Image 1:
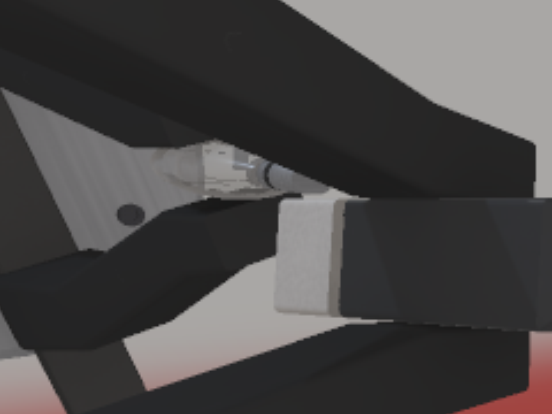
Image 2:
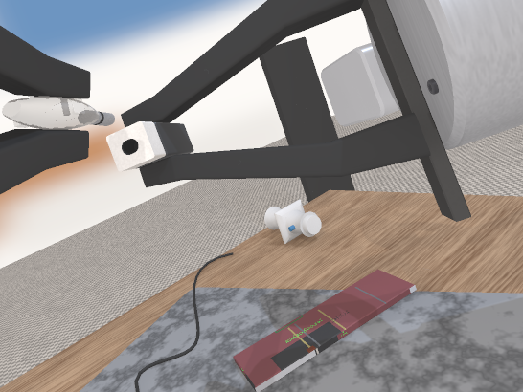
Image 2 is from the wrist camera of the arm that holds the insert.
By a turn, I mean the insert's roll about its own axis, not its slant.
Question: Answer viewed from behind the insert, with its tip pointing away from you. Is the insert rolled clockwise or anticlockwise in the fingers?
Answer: Anticlockwise

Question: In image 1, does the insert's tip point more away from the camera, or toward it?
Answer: Toward

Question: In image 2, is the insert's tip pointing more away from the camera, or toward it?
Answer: Away

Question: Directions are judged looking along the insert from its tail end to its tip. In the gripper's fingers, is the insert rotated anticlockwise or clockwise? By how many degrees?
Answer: 20.3° anticlockwise

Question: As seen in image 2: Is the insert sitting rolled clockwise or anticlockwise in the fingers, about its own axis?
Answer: Anticlockwise

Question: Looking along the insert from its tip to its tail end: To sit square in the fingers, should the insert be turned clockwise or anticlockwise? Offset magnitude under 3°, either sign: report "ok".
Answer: Anticlockwise
